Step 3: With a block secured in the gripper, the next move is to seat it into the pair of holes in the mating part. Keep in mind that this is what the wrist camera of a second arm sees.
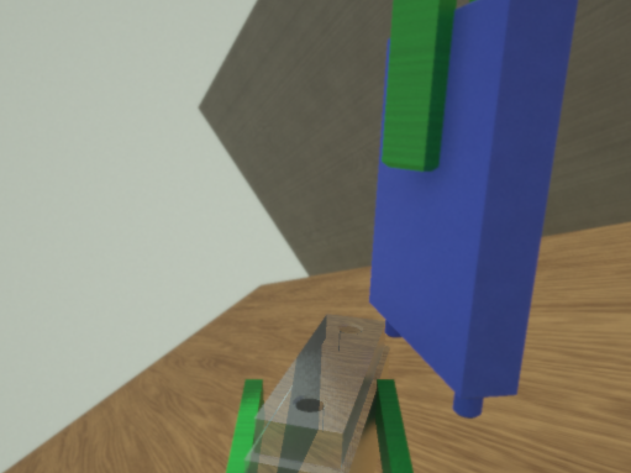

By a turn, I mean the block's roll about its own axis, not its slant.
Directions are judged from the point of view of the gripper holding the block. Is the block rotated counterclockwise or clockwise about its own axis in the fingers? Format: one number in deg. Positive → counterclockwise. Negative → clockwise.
-22
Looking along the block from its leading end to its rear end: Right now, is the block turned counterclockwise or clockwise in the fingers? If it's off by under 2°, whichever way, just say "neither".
counterclockwise
